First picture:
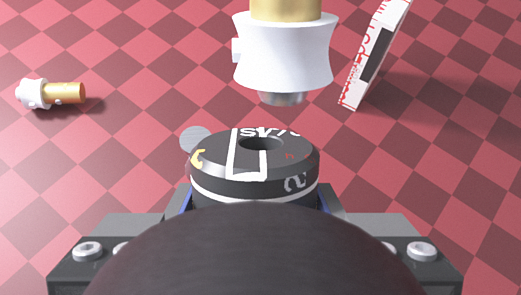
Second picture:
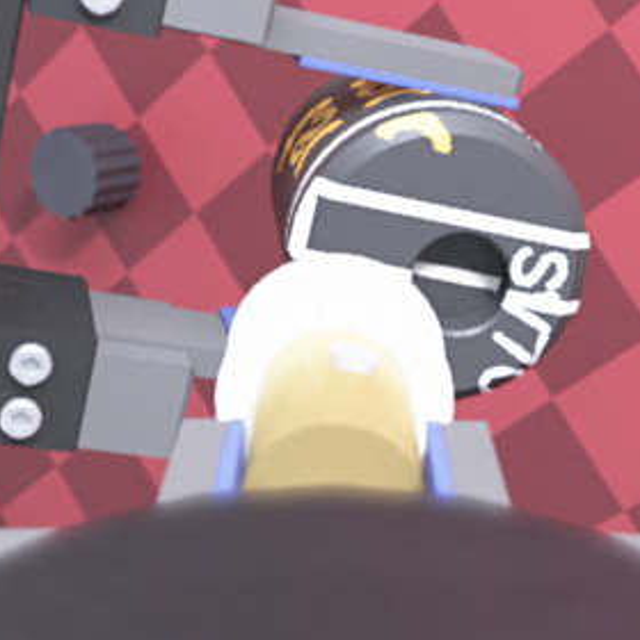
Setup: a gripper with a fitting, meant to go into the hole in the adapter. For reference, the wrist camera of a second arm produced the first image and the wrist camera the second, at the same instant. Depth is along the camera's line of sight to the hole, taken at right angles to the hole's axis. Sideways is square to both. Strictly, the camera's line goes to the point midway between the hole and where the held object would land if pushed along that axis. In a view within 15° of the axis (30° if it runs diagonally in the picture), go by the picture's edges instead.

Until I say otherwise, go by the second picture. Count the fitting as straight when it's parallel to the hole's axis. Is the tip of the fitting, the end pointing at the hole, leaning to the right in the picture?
Yes
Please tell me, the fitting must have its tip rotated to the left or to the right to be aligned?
To the left.
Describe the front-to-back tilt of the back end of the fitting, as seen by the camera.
Leaning toward the camera
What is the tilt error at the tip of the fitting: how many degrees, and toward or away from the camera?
3° away from the camera
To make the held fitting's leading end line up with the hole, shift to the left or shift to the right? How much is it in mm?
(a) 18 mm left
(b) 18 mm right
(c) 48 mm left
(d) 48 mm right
b
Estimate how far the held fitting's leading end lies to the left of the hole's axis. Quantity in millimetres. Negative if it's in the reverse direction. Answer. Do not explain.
18
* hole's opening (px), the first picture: [260, 142]
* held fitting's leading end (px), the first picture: [282, 98]
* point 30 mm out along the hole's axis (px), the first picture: [261, 47]
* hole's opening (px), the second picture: [460, 284]
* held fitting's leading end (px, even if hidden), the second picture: [335, 343]
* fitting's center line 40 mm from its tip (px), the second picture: [334, 471]
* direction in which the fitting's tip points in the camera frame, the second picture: [0.00, -0.27, 0.96]
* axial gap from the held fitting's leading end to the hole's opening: 19 mm
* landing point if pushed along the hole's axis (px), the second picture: [322, 296]
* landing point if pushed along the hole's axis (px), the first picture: [280, 164]
